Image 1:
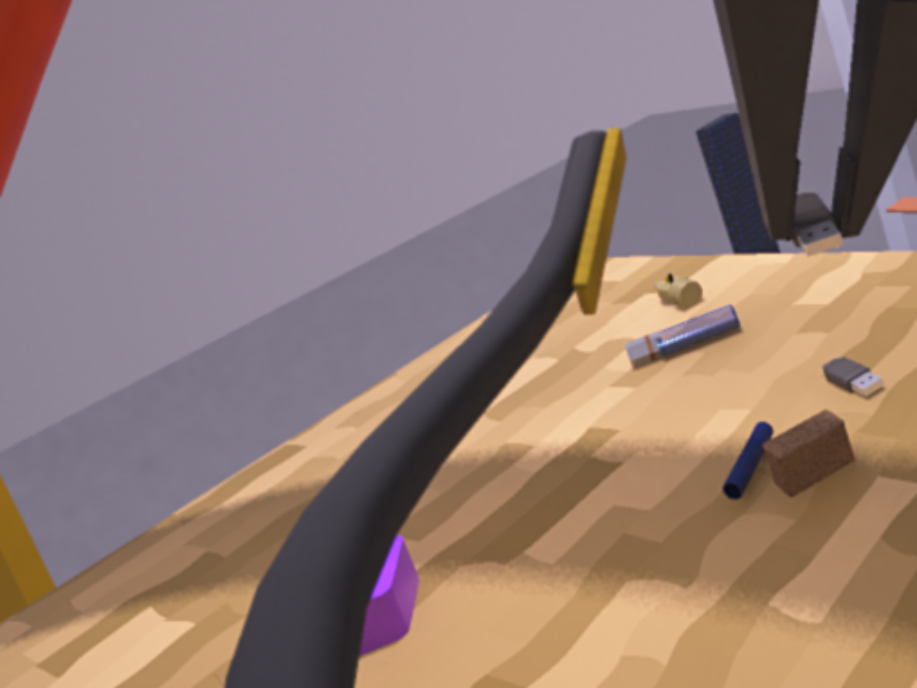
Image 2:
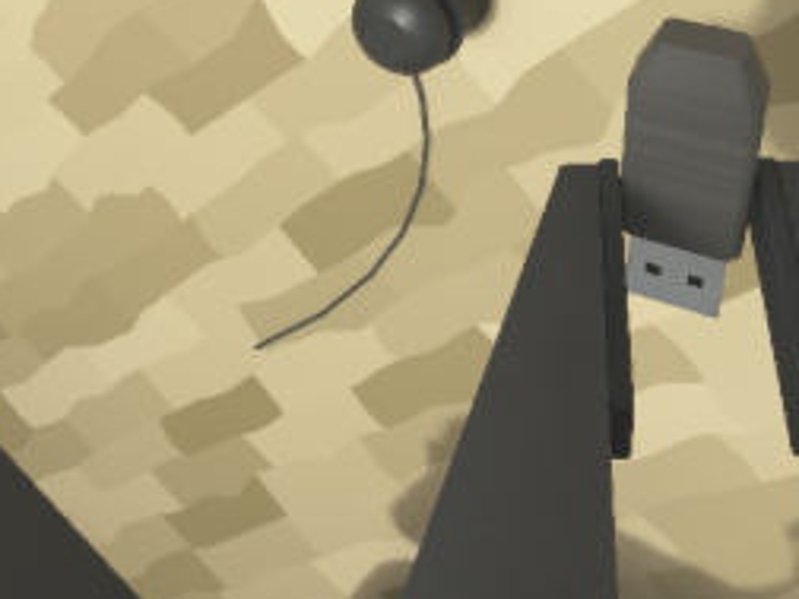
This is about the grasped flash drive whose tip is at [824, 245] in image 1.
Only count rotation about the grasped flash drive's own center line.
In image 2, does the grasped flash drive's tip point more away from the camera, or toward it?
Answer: away

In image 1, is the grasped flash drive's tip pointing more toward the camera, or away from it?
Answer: toward

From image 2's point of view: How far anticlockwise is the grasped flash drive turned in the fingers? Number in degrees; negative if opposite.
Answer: -19

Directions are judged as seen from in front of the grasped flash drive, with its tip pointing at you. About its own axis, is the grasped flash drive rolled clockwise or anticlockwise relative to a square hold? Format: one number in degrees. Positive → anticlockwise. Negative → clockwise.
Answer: 19
